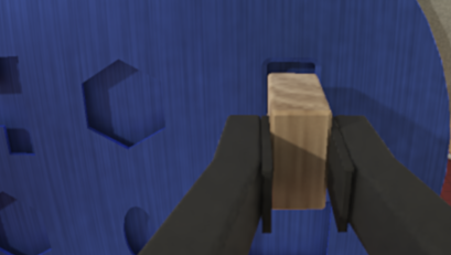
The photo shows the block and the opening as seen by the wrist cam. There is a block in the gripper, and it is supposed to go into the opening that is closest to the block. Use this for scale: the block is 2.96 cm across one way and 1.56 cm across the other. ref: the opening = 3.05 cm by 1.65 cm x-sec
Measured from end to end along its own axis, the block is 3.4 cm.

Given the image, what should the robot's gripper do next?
It's lined up and straight, so slide it straight in.
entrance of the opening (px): [290, 105]
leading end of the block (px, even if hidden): [291, 116]
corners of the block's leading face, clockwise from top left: [271, 75], [313, 75], [310, 154], [270, 154]
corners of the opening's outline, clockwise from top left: [266, 62], [316, 63], [312, 145], [266, 145]
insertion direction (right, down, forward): [0.00, -0.41, 0.91]
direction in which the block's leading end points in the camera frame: [0.00, -0.41, 0.91]
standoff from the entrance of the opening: 10.1 mm
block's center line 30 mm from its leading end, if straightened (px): [298, 157]
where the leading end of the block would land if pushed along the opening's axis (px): [289, 105]
